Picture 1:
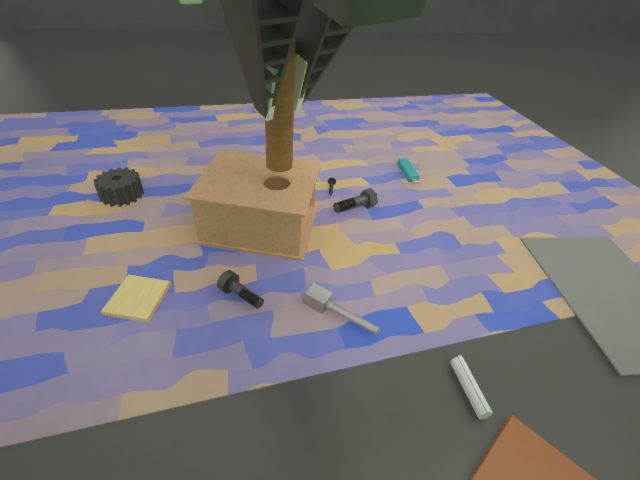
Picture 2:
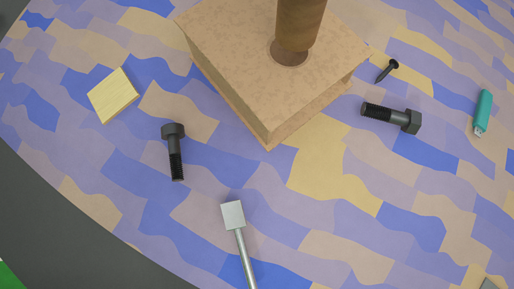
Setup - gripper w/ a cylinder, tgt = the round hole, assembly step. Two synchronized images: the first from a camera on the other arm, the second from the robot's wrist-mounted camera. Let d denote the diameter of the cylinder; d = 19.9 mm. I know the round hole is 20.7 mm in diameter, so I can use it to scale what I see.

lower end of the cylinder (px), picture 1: [279, 165]
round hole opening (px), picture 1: [276, 181]
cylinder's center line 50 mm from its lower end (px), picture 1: [279, 99]
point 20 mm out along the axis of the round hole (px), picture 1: [276, 158]
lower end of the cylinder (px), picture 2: [295, 34]
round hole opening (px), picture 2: [289, 48]
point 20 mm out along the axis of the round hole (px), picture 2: [293, 25]
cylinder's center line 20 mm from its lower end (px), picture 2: [300, 7]
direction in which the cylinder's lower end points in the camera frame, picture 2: [0.01, 0.24, 0.97]
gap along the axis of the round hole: 14 mm
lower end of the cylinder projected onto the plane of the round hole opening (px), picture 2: [292, 50]
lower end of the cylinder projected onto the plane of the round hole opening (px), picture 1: [279, 181]
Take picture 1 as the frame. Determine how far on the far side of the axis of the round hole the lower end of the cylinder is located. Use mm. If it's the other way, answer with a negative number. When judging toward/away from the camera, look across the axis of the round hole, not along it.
0
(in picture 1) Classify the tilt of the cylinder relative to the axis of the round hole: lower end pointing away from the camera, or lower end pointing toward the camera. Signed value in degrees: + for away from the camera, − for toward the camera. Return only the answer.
-0.1
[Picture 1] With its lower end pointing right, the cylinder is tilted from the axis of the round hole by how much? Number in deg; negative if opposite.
-0.2
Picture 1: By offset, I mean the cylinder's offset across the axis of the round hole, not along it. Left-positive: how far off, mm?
-2 mm
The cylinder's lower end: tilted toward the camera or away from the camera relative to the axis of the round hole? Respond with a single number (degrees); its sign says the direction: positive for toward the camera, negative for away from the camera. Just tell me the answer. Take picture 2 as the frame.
0.0
